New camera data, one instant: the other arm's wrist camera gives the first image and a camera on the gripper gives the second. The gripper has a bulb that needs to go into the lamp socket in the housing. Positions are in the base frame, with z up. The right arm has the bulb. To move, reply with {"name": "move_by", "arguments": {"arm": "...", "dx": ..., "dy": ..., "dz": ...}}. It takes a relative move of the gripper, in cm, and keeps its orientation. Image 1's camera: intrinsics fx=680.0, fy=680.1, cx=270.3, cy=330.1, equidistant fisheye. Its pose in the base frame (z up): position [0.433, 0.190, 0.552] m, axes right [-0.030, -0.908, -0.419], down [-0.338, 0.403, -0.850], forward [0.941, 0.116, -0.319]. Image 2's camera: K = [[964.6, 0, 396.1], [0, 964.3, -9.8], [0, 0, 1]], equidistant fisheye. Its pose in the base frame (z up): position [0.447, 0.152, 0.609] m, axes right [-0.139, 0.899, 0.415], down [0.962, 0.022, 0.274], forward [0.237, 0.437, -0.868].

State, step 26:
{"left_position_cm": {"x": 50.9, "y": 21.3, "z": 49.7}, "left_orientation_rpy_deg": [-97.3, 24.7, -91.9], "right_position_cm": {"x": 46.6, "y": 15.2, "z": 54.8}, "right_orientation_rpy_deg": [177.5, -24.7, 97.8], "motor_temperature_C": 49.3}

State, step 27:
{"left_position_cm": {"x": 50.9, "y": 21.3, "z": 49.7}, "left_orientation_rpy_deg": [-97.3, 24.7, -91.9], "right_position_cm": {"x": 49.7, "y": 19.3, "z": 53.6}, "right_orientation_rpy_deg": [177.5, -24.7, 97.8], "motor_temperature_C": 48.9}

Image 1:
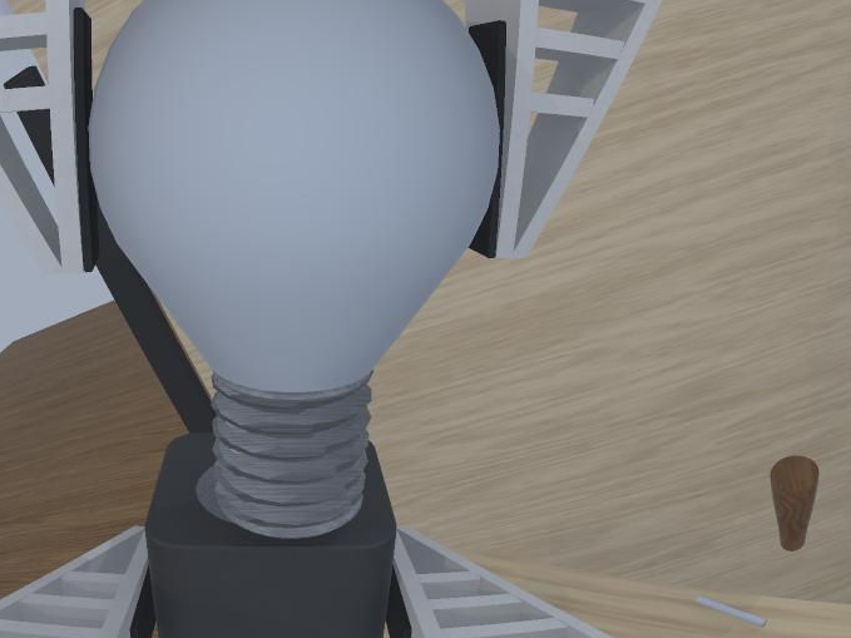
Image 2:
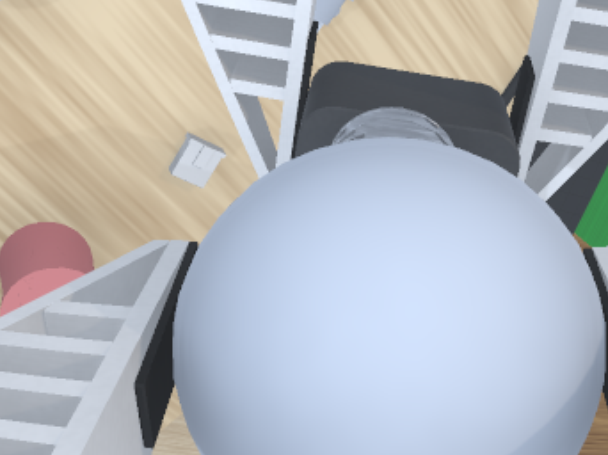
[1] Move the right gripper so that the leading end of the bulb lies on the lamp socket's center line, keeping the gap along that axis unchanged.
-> {"name": "move_by", "arguments": {"arm": "right", "dx": 0.7, "dy": 0.2, "dz": 0.1}}
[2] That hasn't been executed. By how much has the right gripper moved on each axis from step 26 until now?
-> {"x": 3.1, "y": 4.1, "z": -1.2}
